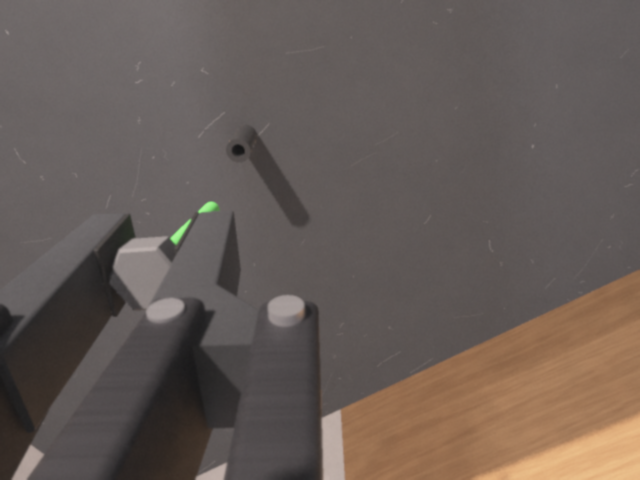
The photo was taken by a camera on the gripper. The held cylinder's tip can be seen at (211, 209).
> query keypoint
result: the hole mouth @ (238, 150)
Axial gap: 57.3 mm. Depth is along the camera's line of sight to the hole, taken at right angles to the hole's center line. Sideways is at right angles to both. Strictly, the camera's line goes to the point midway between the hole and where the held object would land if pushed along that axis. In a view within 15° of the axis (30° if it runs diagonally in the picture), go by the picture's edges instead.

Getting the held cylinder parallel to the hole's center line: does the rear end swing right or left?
right

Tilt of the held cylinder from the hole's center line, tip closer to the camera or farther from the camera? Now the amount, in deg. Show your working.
Tip at (211, 209)
30 mm back along its center line: (178, 244)
If it were straight, that would be at (184, 262)
The difference has a component of 12.7 px closer to the camera
At about 3.82 px/mm, that's 12.7 / 3.82 = 3.3 mm
Its rear end leans asin(3.3 / 30) = 6° that way, so its tip points farther from the camera
So: farther, 6°
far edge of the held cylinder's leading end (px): (208, 215)
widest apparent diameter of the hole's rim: 14 px
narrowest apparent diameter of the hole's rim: 13 px
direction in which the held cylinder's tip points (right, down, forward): [0.02, -0.32, 0.95]
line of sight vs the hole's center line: 19°
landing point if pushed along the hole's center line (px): (241, 151)
